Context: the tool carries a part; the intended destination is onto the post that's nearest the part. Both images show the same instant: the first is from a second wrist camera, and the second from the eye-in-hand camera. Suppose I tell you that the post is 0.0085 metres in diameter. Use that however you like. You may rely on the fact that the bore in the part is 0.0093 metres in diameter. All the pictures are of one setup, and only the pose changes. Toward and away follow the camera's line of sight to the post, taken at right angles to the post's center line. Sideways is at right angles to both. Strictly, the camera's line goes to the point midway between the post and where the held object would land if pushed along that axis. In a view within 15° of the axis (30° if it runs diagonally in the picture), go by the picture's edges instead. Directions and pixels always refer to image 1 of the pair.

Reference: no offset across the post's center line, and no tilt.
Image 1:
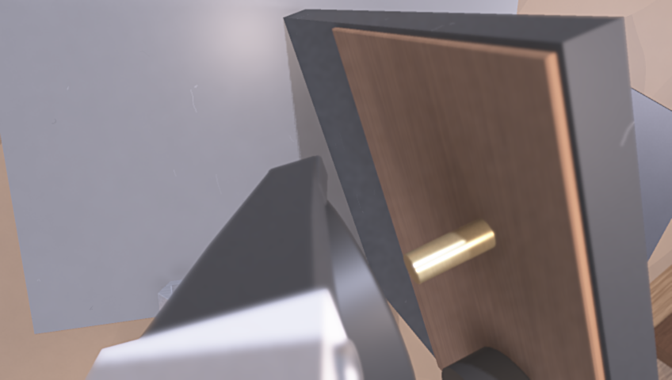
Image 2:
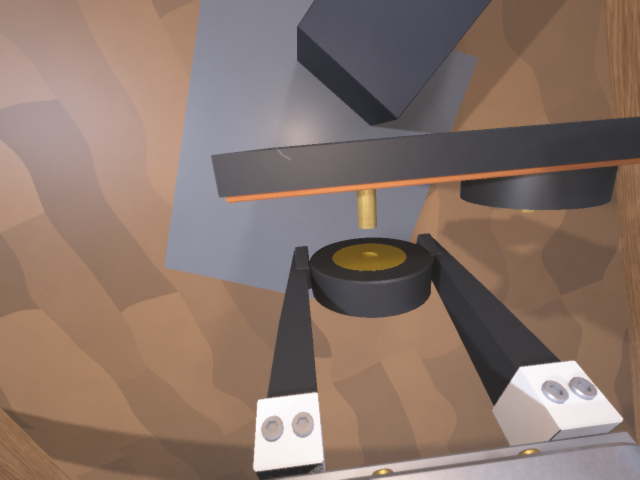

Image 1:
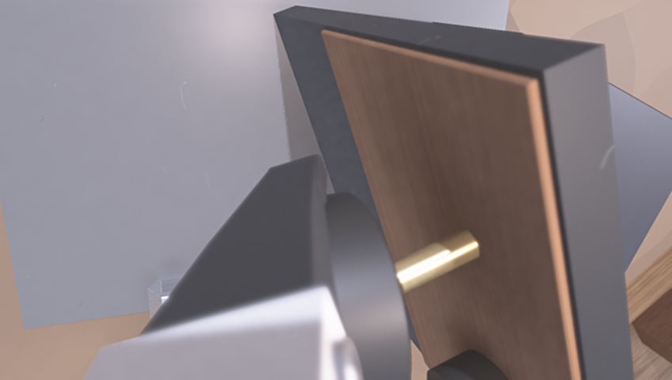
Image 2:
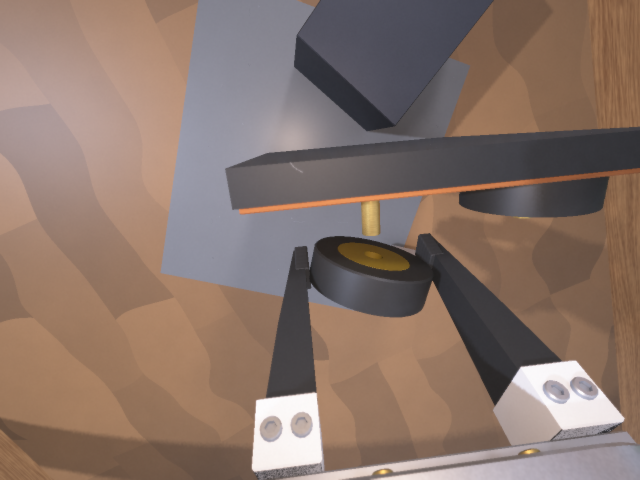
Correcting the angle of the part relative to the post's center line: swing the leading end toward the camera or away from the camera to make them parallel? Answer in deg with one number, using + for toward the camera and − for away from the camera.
9
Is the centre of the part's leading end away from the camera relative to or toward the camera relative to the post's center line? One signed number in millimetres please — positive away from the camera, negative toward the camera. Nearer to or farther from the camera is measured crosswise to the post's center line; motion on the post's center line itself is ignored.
-1.5

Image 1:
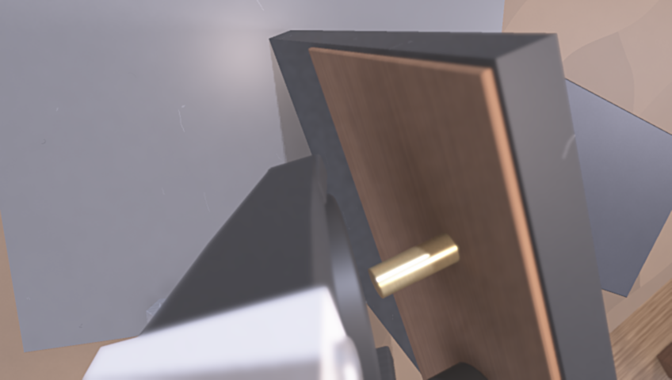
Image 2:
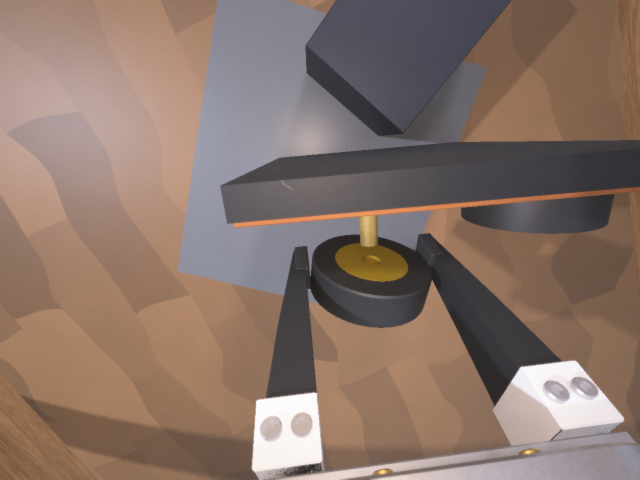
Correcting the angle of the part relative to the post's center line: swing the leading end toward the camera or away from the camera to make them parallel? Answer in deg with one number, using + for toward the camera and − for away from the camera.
-3
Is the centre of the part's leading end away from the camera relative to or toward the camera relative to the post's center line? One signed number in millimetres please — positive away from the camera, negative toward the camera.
-2.5

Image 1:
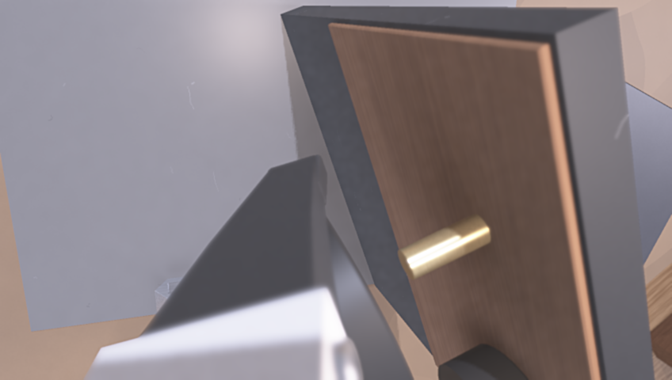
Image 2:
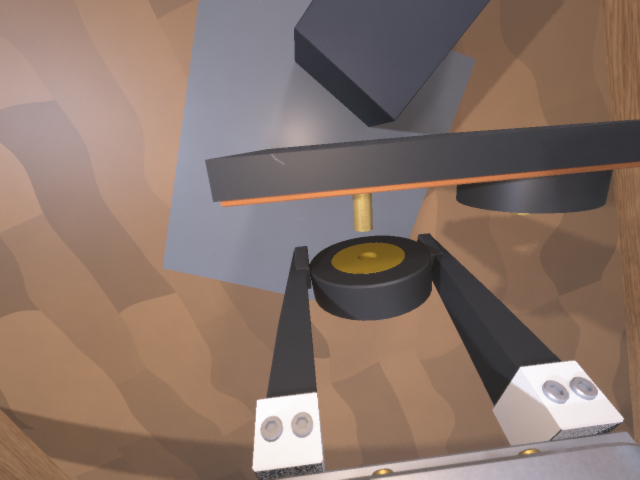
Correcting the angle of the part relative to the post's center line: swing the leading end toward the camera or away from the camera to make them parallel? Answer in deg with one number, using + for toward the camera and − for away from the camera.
-4
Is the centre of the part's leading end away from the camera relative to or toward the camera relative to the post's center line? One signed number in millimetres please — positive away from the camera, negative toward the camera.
0.7

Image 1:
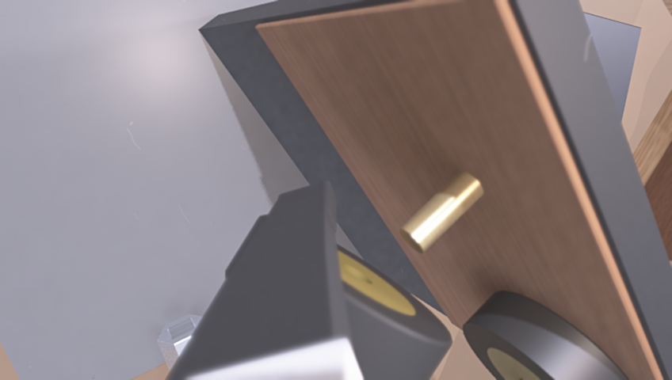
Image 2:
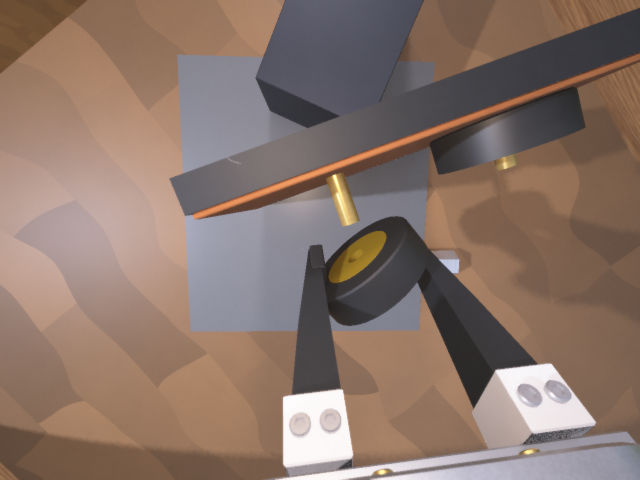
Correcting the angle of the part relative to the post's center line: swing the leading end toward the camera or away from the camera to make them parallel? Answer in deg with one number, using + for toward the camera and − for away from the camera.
-19
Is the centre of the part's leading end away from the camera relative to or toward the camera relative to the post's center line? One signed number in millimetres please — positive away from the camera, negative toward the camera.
0.8
